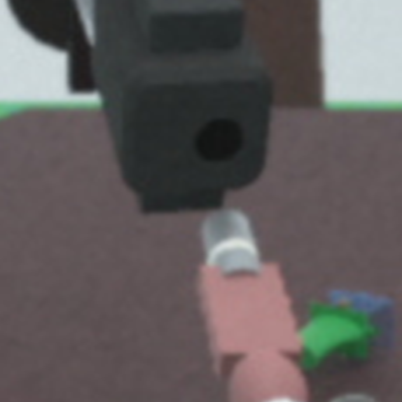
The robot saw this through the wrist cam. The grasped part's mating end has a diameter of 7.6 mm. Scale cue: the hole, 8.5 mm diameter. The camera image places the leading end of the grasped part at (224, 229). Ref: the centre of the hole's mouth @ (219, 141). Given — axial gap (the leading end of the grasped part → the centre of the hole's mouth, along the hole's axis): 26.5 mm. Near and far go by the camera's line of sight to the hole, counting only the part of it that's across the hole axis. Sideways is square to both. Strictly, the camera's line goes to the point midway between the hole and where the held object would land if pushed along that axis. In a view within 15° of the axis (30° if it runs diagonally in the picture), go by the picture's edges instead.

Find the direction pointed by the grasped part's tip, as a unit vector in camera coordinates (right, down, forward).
[-0.05, -0.63, 0.78]
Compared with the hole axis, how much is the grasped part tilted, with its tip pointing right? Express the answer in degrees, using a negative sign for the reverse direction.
+3
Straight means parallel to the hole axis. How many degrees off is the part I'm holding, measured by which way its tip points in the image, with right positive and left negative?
3°
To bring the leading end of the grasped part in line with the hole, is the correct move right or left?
Right
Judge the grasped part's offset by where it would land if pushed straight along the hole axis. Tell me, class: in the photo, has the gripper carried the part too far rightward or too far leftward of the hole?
It has carried it too far leftward.
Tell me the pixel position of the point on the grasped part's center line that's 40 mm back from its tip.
(266, 389)
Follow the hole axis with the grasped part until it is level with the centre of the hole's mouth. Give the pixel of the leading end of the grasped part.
(194, 148)
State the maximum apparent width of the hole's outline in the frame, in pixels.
50 px
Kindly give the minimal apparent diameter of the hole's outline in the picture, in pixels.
42 px
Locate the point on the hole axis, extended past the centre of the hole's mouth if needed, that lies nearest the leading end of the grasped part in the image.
(253, 221)
